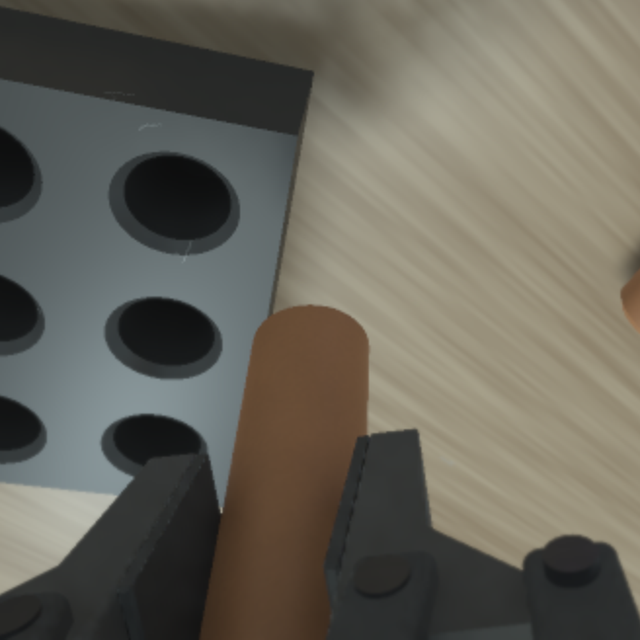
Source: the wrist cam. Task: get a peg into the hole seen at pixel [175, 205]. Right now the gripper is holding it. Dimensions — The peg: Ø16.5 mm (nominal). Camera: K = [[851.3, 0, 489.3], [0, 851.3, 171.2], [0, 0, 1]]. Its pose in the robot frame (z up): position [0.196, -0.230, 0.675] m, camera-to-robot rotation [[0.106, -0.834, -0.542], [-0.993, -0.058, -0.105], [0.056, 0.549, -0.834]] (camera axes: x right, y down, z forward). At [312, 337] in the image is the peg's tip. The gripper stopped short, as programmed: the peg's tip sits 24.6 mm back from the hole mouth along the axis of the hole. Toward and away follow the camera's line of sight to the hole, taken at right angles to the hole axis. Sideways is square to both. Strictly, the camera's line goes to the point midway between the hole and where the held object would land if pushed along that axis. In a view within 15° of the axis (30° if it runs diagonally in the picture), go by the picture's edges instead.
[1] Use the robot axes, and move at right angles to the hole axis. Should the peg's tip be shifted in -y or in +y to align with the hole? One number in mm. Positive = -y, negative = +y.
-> -25.0
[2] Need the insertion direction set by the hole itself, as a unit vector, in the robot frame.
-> [0.00, 0.00, -1.00]
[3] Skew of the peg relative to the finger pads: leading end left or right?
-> Left
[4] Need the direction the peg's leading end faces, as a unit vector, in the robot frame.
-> [0.00, 0.05, -1.00]
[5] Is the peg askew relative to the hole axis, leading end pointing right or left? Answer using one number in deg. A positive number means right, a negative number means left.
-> -3
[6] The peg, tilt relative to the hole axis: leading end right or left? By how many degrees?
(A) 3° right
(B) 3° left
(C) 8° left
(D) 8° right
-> B
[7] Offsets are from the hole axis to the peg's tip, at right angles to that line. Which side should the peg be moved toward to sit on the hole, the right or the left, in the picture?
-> left
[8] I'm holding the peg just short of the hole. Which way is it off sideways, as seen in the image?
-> Right.
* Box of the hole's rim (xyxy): [120, 161, 228, 246]
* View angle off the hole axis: 39°
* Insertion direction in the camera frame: [-0.06, -0.55, 0.83]
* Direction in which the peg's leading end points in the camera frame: [-0.10, -0.55, 0.83]
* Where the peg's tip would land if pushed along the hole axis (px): [329, 234]
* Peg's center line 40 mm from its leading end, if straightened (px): [268, 604]
